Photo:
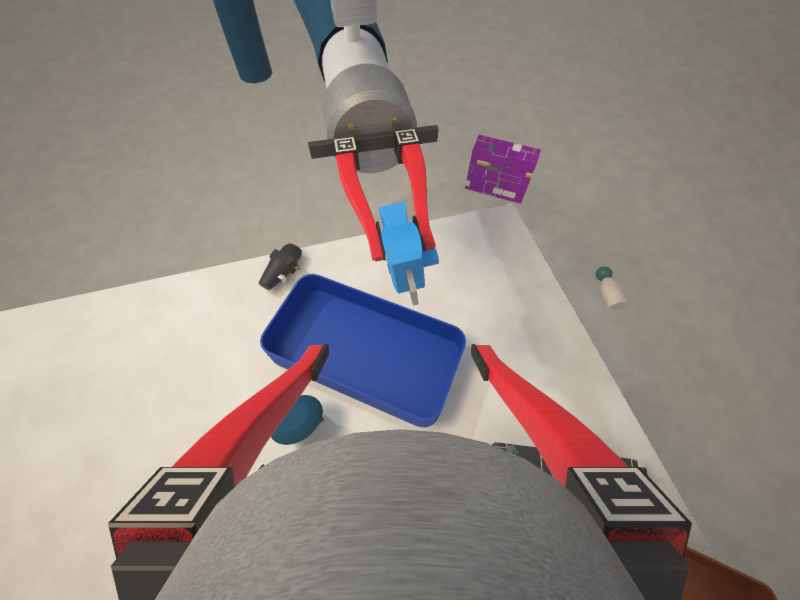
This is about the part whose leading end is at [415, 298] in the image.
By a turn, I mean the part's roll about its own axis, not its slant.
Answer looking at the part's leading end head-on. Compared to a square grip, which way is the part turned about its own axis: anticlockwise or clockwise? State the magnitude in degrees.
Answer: 6 degrees anticlockwise

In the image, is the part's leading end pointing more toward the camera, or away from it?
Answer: toward
